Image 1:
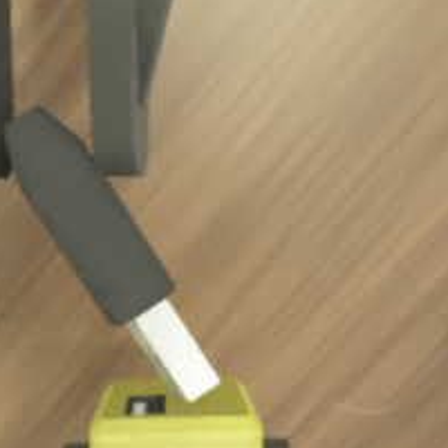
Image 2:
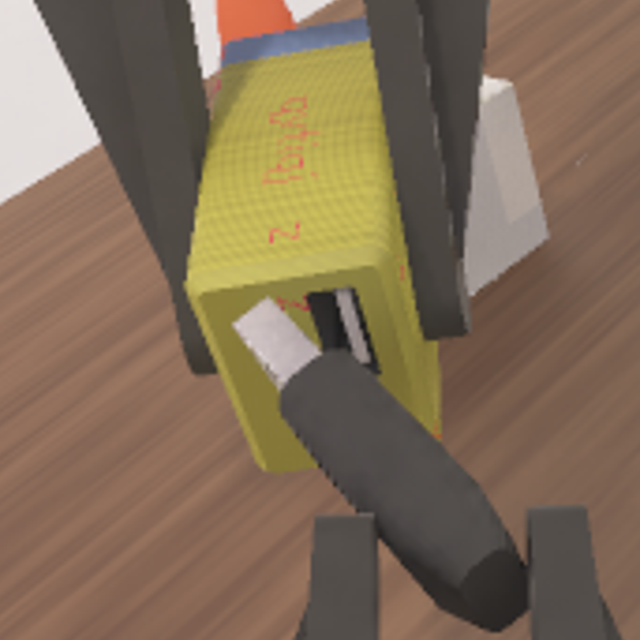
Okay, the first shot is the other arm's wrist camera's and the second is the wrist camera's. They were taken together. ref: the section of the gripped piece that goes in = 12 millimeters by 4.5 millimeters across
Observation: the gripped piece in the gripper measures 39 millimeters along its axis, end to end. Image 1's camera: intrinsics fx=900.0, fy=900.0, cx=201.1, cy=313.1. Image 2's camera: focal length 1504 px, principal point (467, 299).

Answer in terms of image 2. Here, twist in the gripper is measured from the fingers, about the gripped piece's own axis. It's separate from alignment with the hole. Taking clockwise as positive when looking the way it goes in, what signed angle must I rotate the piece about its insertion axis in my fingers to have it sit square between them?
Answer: 22°

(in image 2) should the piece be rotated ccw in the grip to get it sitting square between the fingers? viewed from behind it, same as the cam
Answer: no

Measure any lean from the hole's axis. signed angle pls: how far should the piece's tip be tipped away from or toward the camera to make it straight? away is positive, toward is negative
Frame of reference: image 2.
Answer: -10°

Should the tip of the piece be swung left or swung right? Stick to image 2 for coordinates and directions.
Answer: It should be swung right.

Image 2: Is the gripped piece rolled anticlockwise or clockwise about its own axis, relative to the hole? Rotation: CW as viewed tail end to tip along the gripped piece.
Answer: anticlockwise

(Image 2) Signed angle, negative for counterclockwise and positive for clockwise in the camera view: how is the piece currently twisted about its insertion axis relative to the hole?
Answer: -11°

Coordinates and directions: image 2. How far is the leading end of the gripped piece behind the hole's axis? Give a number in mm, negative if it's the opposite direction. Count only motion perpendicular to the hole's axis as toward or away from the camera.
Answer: 0

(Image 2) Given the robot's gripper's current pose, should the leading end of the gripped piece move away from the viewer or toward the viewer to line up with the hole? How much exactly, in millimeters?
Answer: 0 mm

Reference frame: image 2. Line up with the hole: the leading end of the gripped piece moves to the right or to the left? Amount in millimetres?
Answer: right, 7 mm

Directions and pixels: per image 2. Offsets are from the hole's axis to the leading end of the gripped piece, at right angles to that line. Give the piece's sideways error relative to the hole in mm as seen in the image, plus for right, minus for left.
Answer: -7 mm
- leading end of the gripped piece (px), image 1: (195, 388)
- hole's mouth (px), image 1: (145, 404)
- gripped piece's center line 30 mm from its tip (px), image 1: (61, 183)
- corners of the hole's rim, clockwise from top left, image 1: (128, 395), (166, 394), (165, 414), (123, 415)
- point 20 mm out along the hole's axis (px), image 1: (142, 245)
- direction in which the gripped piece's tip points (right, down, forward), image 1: [0.54, 0.83, 0.10]
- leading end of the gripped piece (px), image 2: (275, 346)
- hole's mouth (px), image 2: (344, 335)
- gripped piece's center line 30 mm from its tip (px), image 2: (441, 528)
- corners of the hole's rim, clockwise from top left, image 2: (303, 293), (355, 285), (382, 375), (334, 382)
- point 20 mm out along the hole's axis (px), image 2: (339, 490)
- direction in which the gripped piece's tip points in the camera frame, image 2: [-0.55, -0.49, 0.68]
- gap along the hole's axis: 2 mm
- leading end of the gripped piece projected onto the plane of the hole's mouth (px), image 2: (277, 331)
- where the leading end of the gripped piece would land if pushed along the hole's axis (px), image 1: (196, 406)
